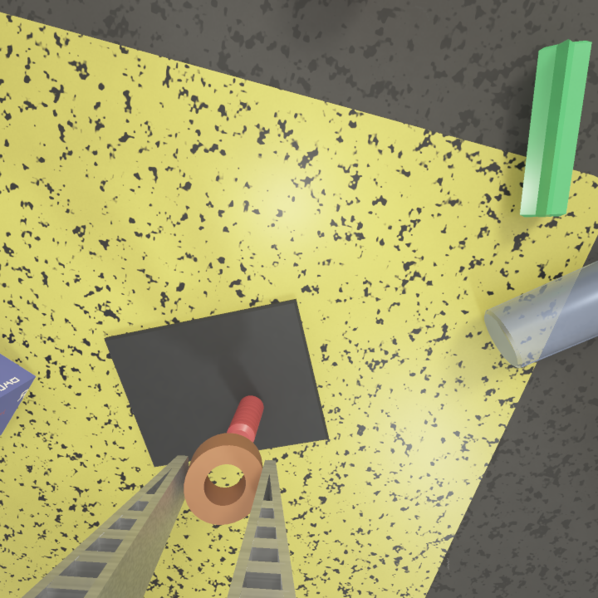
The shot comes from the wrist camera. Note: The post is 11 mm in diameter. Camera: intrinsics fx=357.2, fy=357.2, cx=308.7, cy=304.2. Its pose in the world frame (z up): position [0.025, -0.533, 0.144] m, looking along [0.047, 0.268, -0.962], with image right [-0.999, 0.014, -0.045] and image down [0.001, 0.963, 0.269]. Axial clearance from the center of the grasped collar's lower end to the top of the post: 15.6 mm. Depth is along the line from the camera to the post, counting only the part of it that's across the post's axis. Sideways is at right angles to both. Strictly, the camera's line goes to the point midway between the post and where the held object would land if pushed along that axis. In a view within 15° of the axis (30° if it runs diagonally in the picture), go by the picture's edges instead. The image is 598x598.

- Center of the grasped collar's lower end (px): [226, 468]
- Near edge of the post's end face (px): [242, 430]
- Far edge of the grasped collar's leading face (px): [215, 503]
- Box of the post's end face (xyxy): [229, 430, 249, 447]
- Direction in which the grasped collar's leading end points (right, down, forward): [-0.19, 0.01, 0.98]
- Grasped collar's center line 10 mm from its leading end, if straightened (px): [217, 491]
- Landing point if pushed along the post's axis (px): [237, 439]
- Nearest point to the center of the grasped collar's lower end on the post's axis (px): [228, 467]
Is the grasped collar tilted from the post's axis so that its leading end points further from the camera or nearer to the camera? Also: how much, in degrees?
Further, 20°
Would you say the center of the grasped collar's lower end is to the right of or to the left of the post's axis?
Left
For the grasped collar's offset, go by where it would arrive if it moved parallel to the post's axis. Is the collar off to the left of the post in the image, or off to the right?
It's off to the left.
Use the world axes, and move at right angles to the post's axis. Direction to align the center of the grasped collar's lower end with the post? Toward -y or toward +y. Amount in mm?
0 mm
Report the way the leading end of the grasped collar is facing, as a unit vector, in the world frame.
[0.24, 0.27, -0.93]
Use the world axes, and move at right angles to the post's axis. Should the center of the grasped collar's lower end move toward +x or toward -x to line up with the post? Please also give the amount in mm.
-x, 1 mm
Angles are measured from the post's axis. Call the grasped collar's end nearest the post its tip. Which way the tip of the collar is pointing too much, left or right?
It points too much to the left.
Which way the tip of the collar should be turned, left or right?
It should be turned to the right.
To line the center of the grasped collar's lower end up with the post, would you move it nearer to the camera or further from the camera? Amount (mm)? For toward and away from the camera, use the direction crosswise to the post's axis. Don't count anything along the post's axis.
Nearer, 1 mm
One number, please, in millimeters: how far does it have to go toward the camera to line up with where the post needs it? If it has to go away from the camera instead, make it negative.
+1 mm
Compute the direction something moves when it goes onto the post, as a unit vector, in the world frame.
[0.00, 0.00, -1.00]
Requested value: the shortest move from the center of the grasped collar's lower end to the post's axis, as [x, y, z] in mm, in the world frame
[-0.9, -0.4, 0.0]
